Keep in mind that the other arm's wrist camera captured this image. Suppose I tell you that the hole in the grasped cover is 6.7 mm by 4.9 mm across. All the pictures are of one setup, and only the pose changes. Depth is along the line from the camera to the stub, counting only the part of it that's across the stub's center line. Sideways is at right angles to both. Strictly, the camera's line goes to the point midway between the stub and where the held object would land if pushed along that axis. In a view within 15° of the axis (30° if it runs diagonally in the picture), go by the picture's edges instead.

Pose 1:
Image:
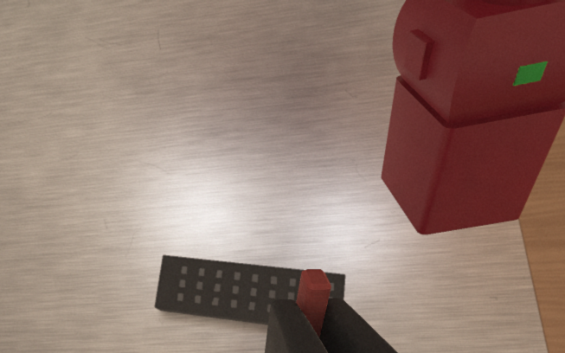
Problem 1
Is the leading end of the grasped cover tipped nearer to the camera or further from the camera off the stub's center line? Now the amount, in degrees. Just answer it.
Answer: further, 13 degrees

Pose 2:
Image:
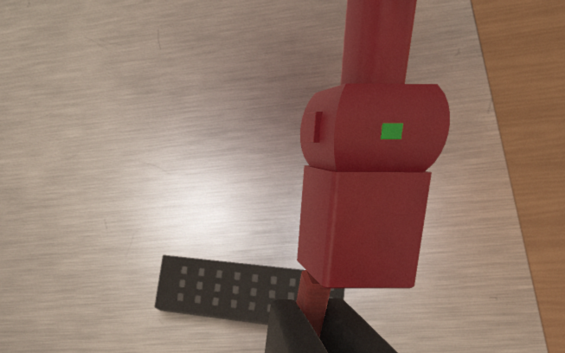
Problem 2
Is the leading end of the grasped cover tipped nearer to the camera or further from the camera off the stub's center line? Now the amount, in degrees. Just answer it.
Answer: nearer, 18 degrees
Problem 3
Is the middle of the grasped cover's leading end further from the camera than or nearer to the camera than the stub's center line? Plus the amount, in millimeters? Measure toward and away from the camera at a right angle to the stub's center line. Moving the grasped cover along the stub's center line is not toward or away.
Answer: nearer, 4.5 mm

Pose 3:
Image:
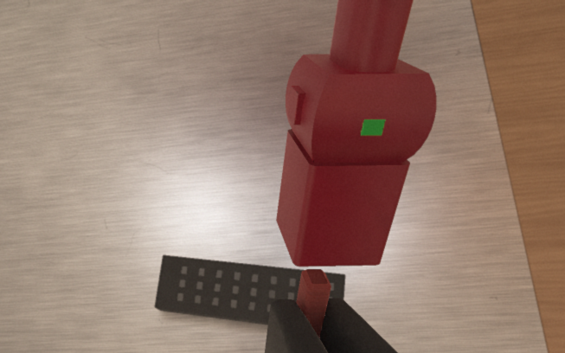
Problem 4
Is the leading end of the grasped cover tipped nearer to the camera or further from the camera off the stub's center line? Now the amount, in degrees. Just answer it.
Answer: 0 degrees
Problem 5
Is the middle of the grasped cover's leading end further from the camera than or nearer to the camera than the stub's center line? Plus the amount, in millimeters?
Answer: 0.0 mm

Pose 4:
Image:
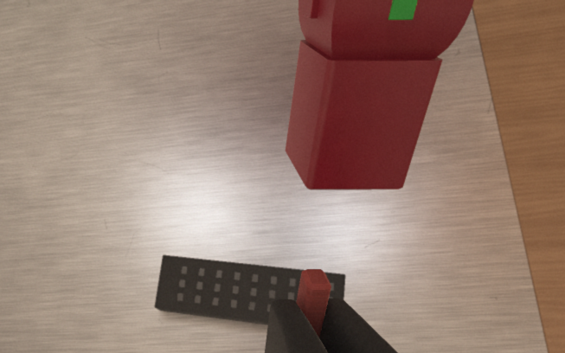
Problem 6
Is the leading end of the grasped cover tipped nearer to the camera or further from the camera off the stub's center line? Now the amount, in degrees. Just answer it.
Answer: 0 degrees
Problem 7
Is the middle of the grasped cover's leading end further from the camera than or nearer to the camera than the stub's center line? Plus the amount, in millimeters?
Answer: 0.0 mm

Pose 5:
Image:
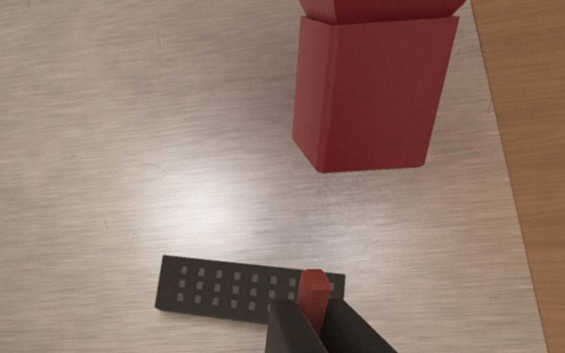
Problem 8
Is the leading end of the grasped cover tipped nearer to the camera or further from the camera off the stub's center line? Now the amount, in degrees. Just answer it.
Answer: nearer, 1 degree
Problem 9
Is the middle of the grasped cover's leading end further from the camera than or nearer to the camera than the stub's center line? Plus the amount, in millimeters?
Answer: nearer, 3.9 mm
